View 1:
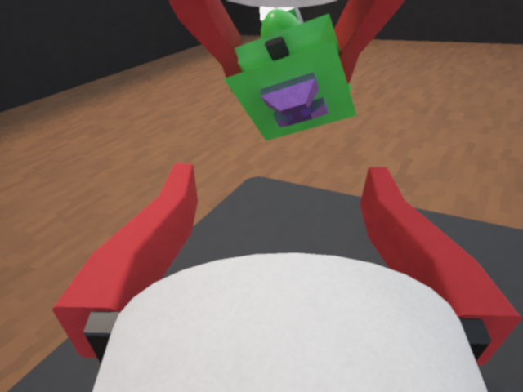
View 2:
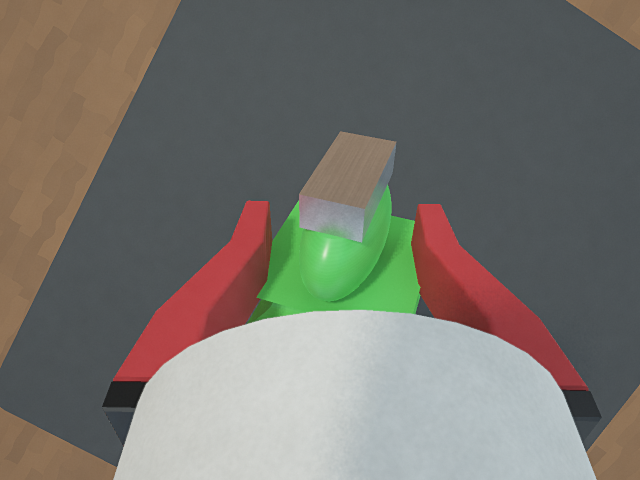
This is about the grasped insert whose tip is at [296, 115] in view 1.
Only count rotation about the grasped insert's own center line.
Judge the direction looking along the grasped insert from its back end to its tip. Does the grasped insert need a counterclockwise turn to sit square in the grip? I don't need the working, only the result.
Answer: Yes
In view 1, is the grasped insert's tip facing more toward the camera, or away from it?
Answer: Toward
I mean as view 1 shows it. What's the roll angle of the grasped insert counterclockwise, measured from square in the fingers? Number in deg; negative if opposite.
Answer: 18.8
